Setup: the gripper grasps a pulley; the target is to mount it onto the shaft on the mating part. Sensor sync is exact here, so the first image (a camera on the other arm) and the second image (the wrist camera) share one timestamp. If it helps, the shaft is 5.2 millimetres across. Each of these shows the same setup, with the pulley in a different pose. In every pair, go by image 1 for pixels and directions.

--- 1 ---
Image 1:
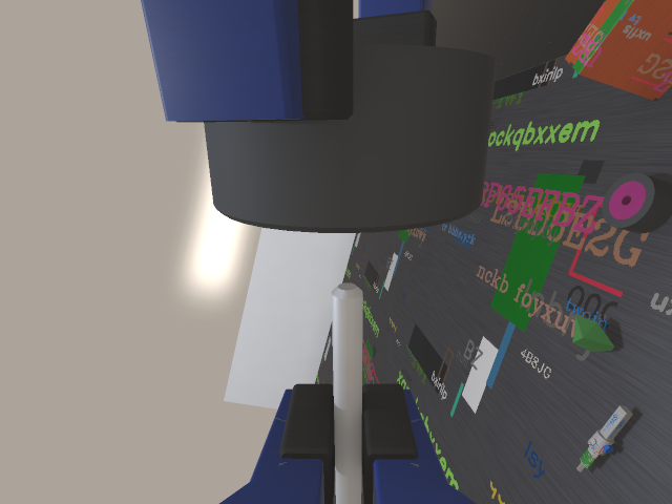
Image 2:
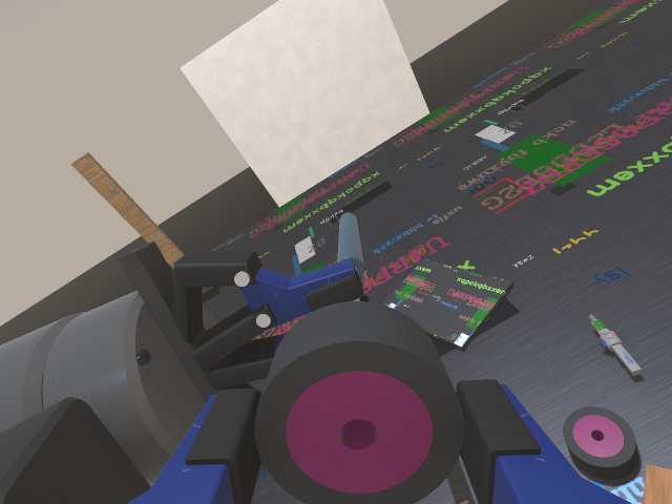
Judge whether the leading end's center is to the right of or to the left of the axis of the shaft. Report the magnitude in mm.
0.0 mm

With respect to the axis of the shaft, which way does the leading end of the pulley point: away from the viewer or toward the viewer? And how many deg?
0°

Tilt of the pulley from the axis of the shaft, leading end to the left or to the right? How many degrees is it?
0°

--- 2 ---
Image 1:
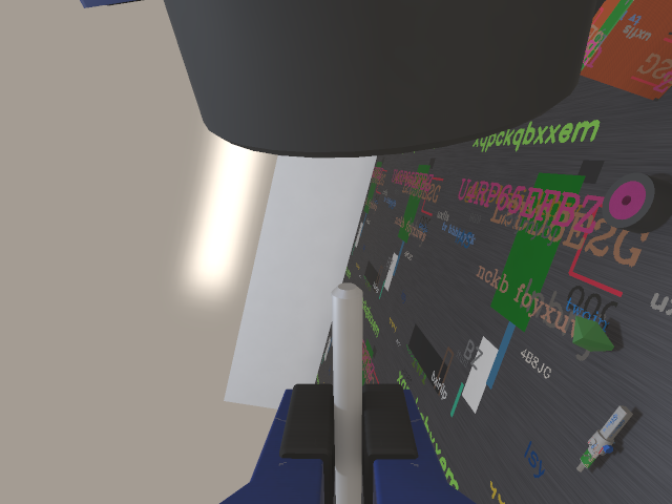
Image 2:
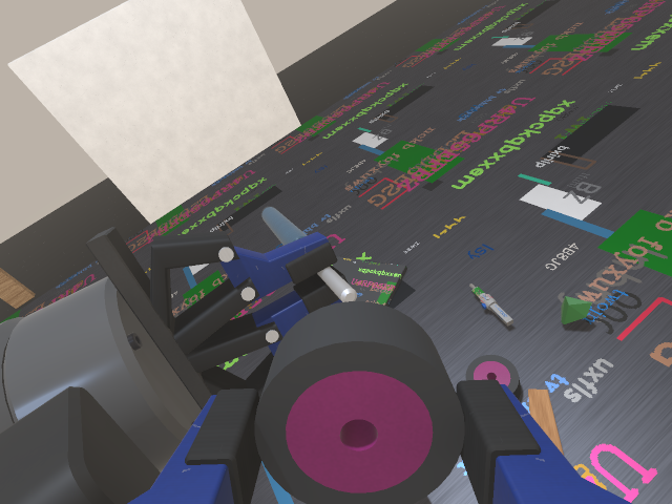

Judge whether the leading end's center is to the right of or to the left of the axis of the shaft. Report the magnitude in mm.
4.1 mm right

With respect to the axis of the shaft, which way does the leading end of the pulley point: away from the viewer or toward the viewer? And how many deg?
18° away

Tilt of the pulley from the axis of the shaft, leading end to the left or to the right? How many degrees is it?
5° right

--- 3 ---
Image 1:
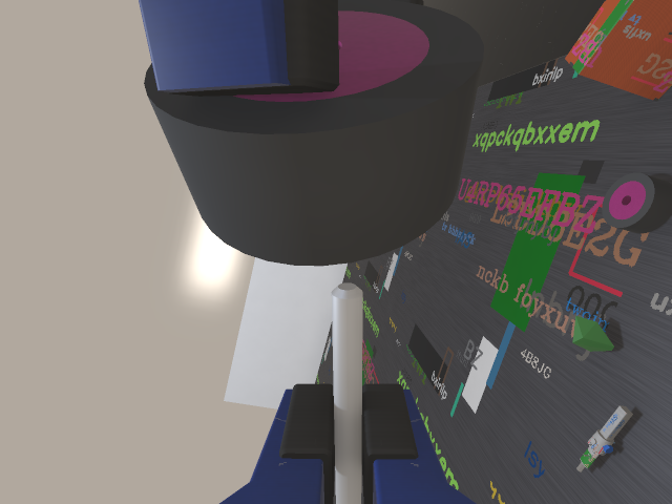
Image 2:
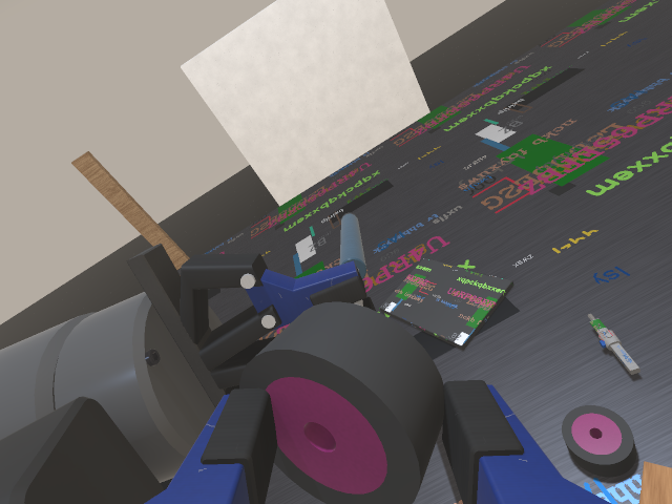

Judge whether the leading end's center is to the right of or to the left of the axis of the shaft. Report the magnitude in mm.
3.0 mm left

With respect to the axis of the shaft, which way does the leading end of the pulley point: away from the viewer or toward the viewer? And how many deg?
29° away

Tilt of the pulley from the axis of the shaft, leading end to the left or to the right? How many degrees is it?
4° right

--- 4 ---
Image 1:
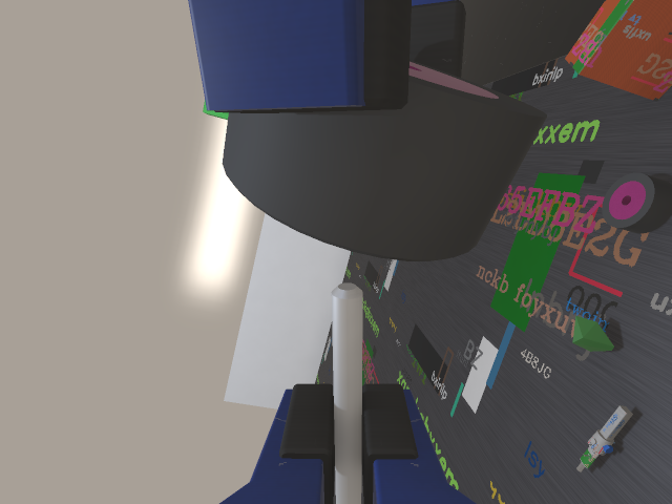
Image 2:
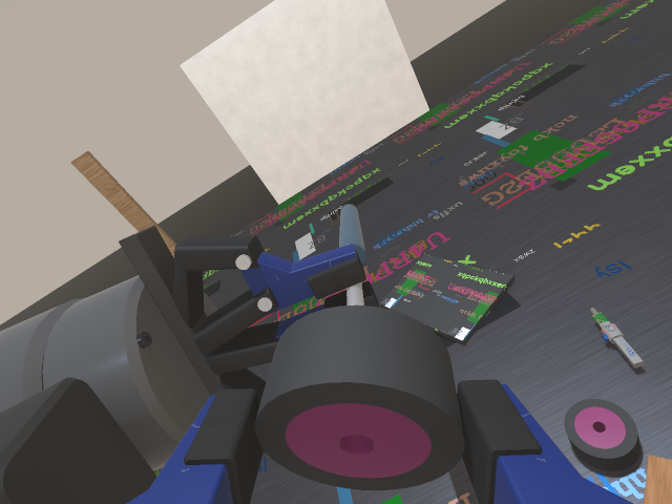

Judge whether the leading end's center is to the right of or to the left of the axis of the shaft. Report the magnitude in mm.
1.2 mm right

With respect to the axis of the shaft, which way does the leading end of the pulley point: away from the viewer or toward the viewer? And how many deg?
13° away

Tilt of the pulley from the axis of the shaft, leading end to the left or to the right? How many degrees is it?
17° left

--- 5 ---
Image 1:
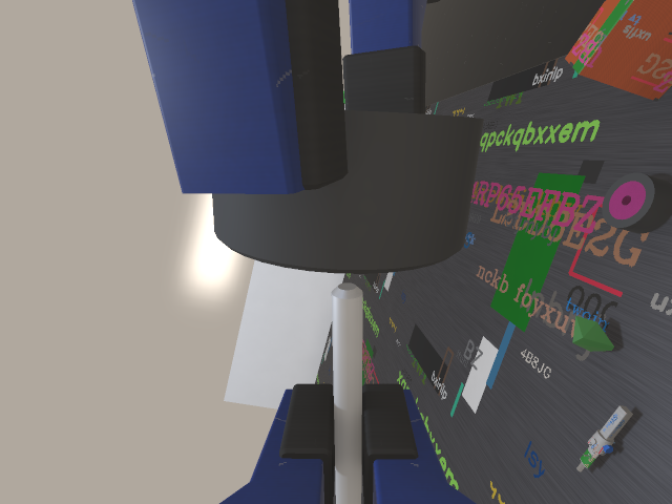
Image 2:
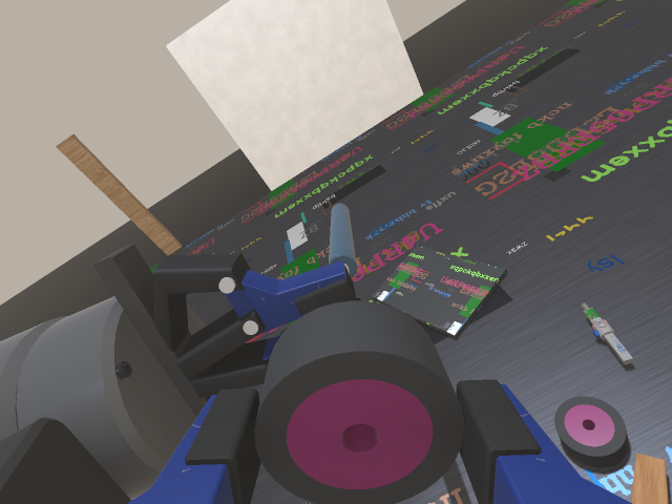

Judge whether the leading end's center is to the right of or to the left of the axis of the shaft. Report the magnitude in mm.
1.1 mm left

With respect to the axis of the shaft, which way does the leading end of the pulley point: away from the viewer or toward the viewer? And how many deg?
0°

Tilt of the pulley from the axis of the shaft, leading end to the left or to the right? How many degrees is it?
3° left

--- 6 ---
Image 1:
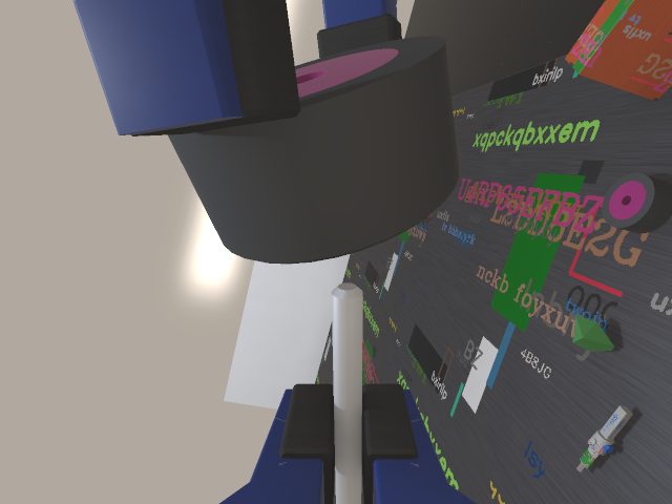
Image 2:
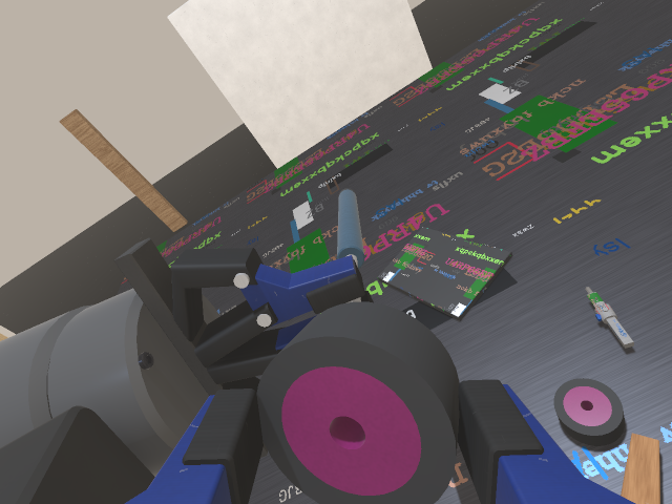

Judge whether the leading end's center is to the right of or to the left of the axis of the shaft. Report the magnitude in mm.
1.7 mm left

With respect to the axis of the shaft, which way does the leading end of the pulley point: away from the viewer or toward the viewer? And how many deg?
14° away

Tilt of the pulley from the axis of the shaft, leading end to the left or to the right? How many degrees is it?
14° right
